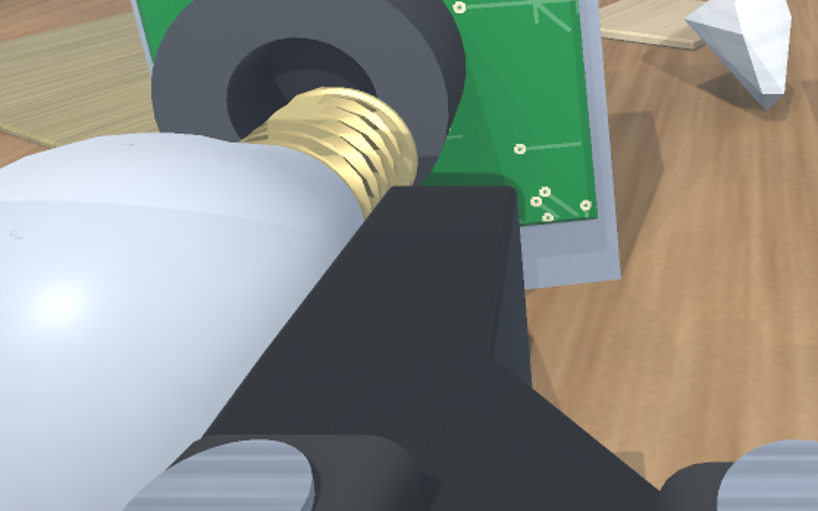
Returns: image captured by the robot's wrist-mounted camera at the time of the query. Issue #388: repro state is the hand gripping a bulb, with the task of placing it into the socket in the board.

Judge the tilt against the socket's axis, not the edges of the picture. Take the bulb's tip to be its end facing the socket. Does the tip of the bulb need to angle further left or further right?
Further left
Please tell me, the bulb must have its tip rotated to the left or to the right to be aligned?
To the left.
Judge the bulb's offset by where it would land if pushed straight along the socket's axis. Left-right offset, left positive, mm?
-7 mm
